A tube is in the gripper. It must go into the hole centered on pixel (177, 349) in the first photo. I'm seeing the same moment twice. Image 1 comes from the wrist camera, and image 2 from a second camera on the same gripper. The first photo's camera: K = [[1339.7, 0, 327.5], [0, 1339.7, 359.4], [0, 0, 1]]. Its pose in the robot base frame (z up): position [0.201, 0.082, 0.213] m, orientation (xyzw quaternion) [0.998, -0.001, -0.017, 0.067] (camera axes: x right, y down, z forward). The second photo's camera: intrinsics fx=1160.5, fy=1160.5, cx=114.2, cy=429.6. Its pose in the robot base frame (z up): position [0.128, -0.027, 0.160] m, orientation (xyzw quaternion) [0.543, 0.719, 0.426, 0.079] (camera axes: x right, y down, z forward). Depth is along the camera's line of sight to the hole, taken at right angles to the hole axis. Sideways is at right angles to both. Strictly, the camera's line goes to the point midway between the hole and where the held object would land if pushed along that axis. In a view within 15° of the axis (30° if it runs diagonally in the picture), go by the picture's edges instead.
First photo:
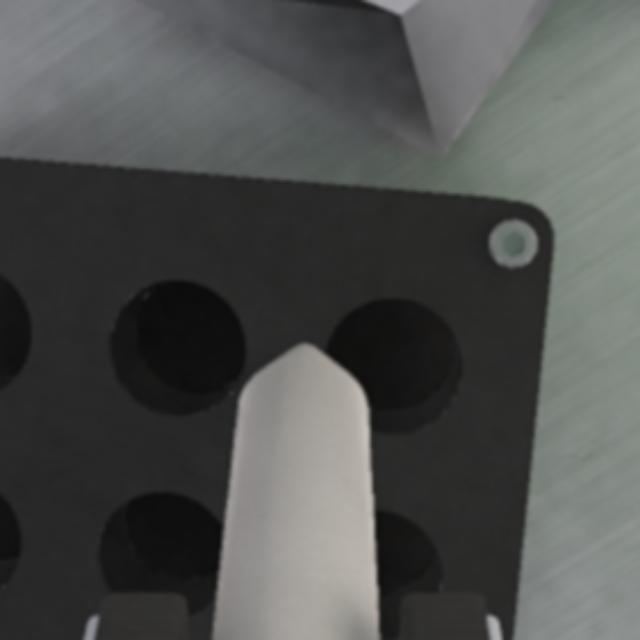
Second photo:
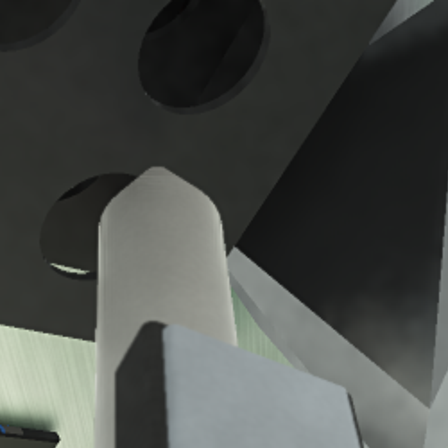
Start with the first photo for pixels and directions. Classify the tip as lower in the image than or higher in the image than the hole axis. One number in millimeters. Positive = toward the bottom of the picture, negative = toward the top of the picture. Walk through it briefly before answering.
Tip at (304, 357), hole at (177, 349)
Gap along the axis ≈ 4.0 mm
Pushed straight in, it lands at (306, 353)
Its miss has a component of 3.5 px toward the bottom of the picture
Scale that way ≈ 7.52 px/mm
Offset = 3.5 / 7.52 = 0.5 mm
Answer: 0.5
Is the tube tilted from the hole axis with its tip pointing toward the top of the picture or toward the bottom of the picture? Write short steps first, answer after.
Tip at (304, 357)
50 mm back along its center line: (296, 611)
If it were straight, that would be at (276, 429)
The difference has a component of 190.6 px toward the bottom of the picture
At about 10.38 px/mm, that's 190.6 / 10.38 = 18.4 mm
Its back end leans asin(18.4 / 50) = 22° that way, so its tip points toward the top of the picture
Answer: up
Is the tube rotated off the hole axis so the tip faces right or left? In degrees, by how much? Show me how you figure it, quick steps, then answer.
Tip at (304, 357)
50 mm back along its center line: (296, 611)
If it were straight, that would be at (276, 429)
The difference has a component of 17.0 px right
At about 10.63 px/mm, that's 17.0 / 10.63 = 1.6 mm
Its back end leans asin(1.6 / 50) = 2° that way, so its tip points left
Answer: left, 2°
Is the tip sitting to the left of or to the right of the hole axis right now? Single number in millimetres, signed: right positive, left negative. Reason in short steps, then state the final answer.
Tip at (304, 357), hole at (177, 349)
Gap along the axis ≈ 4.0 mm
Pushed straight in, it lands at (306, 353)
Its miss has a component of 129.1 px right
Scale that way ≈ 7.56 px/mm
Offset = 129.1 / 7.56 = 17.1 mm
Answer: 17.1
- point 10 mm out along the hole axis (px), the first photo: (165, 359)
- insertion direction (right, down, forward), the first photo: [0.03, -0.13, 0.99]
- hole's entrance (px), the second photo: (204, 50)
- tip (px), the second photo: (157, 179)
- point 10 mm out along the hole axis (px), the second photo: (237, 91)
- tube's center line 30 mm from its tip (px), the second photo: (164, 308)
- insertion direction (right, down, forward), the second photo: [-0.35, -0.70, 0.62]
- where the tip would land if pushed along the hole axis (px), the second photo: (146, 162)
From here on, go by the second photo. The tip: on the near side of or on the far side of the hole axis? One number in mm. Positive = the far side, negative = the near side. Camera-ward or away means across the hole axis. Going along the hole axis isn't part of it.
8.8
